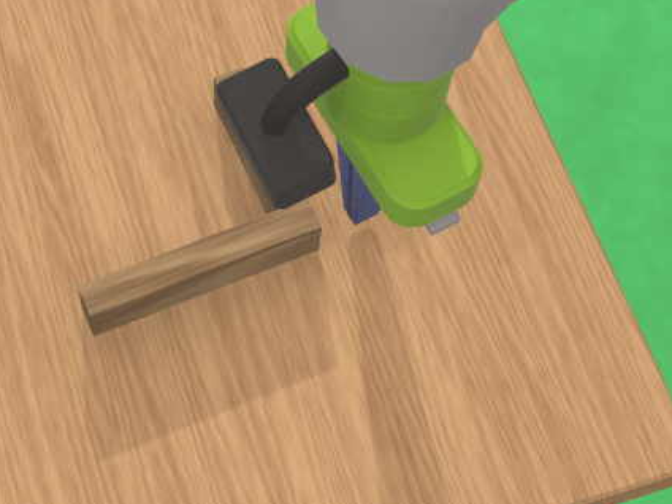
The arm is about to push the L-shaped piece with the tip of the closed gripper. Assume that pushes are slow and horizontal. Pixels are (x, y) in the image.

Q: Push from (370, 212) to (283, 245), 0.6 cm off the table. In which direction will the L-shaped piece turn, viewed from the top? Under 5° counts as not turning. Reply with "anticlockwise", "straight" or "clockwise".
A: clockwise
